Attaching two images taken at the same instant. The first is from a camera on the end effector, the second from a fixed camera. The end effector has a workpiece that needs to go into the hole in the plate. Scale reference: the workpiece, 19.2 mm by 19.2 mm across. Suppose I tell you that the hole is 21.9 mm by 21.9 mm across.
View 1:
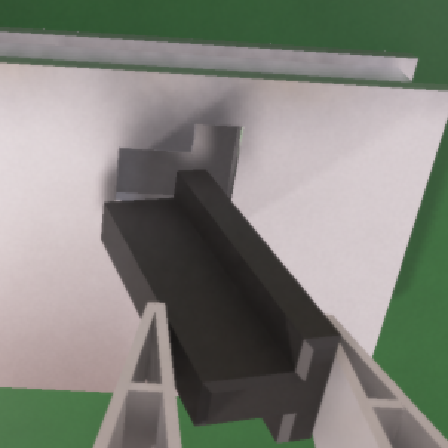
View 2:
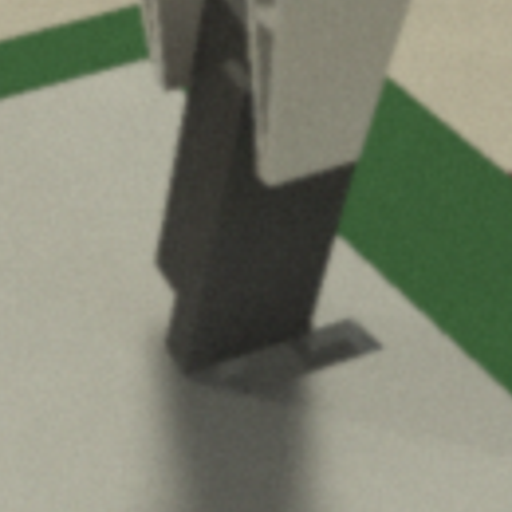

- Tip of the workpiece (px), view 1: (149, 214)
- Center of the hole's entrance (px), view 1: (175, 178)
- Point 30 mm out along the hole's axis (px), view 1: (190, 259)
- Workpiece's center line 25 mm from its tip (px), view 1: (194, 286)
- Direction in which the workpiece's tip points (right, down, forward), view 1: [-0.25, -0.55, 0.80]
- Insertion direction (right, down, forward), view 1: [0.00, -0.54, 0.84]
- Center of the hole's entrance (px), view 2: (269, 327)
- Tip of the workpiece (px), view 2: (211, 309)
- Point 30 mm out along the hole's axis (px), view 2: (282, 138)
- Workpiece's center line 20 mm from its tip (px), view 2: (234, 209)
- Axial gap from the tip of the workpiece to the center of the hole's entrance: 0.0025 m
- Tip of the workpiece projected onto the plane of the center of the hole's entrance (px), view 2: (211, 324)
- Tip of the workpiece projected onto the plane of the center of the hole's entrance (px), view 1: (148, 208)

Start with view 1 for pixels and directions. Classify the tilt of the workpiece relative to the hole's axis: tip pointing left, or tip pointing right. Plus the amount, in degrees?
14° left

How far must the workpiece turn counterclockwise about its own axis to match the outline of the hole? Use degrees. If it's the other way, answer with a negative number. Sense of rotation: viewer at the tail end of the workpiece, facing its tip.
0

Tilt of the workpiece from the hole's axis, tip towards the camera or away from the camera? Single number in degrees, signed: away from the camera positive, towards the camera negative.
-5

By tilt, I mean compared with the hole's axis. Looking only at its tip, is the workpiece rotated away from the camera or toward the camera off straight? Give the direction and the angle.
Toward the camera, 5°

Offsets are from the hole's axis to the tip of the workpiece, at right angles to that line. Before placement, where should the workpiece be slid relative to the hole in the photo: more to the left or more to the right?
It should be slid more to the right.

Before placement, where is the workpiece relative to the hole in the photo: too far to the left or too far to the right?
It's too far to the left.

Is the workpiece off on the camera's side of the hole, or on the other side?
the other side

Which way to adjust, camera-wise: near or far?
Near.

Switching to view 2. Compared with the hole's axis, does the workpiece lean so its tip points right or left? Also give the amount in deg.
7° left

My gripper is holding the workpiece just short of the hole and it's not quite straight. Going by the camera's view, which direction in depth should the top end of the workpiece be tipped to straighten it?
Away from the camera
